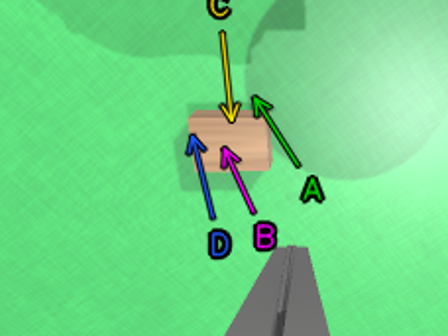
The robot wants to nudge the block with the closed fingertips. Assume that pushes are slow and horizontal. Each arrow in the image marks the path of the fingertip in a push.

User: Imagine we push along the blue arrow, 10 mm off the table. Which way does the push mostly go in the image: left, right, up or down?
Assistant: up

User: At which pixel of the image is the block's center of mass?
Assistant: [232, 140]

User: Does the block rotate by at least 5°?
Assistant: Yes
